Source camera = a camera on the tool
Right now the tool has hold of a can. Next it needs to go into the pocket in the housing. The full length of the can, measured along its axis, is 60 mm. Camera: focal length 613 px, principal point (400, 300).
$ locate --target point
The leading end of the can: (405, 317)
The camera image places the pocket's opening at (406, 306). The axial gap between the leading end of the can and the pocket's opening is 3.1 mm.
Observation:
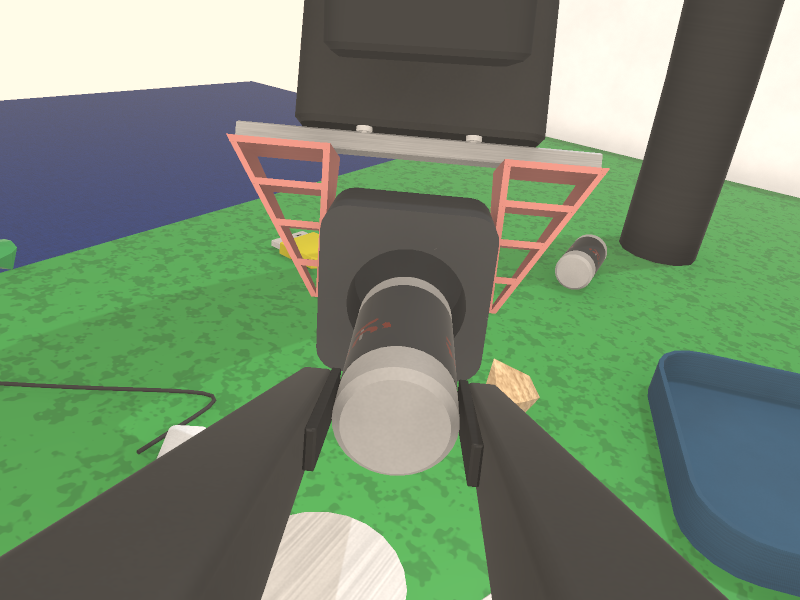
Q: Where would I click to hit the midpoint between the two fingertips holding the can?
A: (398, 390)
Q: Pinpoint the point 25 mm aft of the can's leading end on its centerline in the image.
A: (401, 355)
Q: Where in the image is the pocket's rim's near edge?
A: (411, 249)
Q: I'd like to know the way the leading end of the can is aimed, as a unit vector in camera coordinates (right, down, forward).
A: [0.05, -0.38, 0.92]
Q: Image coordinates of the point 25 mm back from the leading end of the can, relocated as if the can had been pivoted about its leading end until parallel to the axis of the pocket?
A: (401, 355)
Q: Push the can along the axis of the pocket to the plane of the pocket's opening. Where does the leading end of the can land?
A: (405, 313)
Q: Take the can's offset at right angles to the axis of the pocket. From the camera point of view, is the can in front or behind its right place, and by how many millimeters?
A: Behind, 2.5 mm
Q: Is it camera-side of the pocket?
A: No.
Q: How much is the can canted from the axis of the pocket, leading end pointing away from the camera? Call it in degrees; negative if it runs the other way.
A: 0
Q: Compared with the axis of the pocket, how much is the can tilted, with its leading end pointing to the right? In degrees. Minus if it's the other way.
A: 0
